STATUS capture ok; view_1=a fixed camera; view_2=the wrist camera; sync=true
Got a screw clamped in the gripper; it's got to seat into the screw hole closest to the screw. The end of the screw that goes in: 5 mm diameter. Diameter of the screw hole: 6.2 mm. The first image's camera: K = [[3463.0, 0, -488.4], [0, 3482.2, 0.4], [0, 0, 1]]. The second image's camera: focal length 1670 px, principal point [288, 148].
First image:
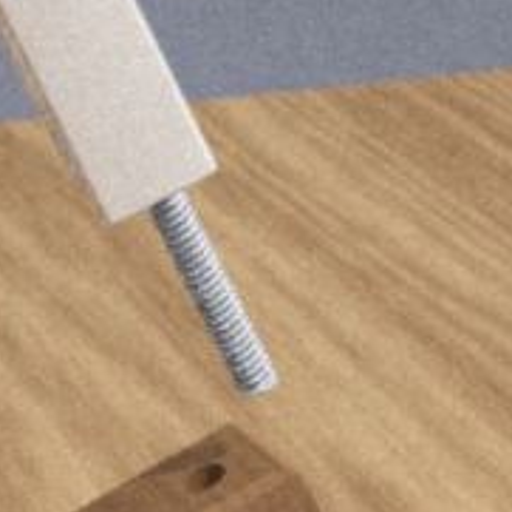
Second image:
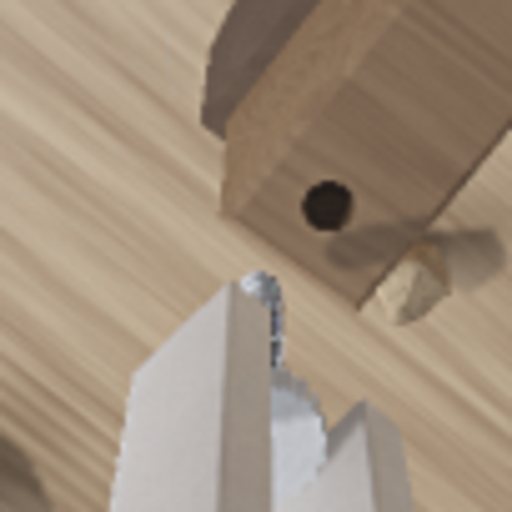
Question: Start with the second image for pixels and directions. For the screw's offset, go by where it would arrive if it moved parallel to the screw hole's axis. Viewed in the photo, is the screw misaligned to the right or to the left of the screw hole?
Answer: Left
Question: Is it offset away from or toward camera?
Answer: Away
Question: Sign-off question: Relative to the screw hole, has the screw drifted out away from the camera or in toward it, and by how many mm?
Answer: Out away from the camera, 7.0 mm
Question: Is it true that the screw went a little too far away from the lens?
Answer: Yes
